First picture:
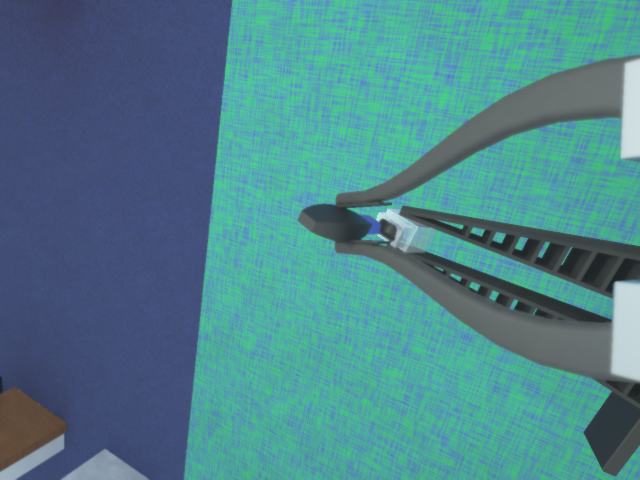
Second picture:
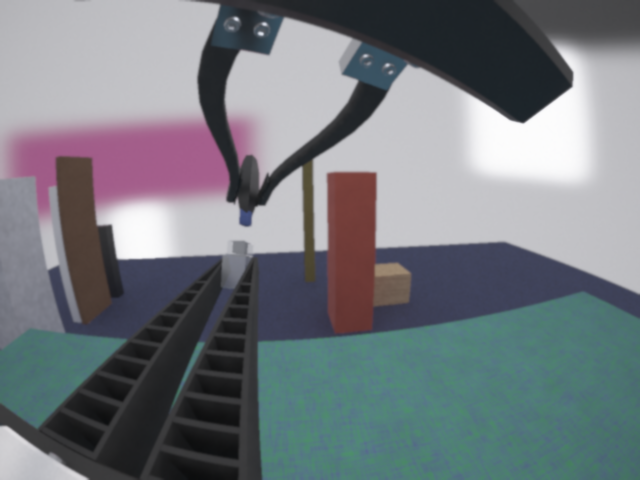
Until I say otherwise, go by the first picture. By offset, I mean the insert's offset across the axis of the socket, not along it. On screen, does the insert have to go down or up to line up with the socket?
Down
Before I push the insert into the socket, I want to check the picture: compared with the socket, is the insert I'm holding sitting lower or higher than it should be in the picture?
higher
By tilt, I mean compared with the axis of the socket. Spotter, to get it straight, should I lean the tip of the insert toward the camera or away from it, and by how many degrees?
Toward the camera, 2.1°
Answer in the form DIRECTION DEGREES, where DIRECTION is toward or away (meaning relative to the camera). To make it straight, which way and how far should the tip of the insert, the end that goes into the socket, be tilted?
toward 2.1
